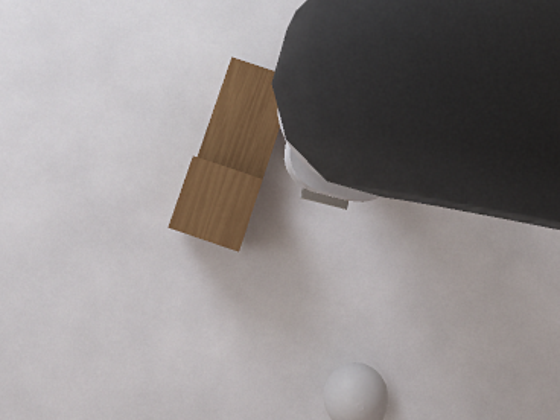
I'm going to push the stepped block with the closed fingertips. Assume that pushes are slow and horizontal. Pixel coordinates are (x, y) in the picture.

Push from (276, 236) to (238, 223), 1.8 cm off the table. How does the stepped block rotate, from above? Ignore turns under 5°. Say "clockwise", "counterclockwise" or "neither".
clockwise
